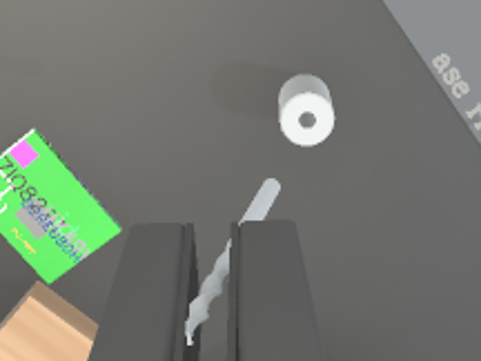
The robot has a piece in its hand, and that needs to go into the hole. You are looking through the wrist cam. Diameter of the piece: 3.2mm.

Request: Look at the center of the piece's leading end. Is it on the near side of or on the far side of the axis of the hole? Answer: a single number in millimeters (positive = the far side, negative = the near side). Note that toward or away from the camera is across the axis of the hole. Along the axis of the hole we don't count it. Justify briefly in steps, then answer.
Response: Leading end at x=272, y=186, hole at x=307, y=120
Gap along the axis ≈ 35.1 mm
Pushed straight in, it lands at x=270, y=130
Its miss has a component of 6.7 px to the far side
Scale that way ≈ 4.56 px/mm
Offset = 6.7 / 4.56 = 1.5 mm
Answer: 1.5

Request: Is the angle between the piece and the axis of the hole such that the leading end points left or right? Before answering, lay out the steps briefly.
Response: Leading end at x=272, y=186
50 mm back along its center line: x=198, y=312
If it were straight, that would be at x=275, y=310
The difference has a component of 77.0 px left
At about 7.32 px/mm, that's 77.0 / 7.32 = 10.5 mm
Its rear end leans asin(10.5 / 50) = 12° that way, so its leading end points right
Answer: Right

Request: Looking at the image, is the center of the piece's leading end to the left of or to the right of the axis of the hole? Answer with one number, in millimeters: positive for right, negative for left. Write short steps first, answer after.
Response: Leading end at x=272, y=186, hole at x=307, y=120
Gap along the axis ≈ 35.1 mm
Pushed straight in, it lands at x=270, y=130
Its miss has a component of 37.4 px left
Scale that way ≈ 4.71 px/mm
Offset = 37.4 / 4.71 = 7.9 mm
Answer: -7.9
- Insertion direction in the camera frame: [0.04, -0.43, 0.90]
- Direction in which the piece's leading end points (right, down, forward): [0.25, -0.44, 0.86]
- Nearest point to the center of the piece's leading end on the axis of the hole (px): x=315, y=174
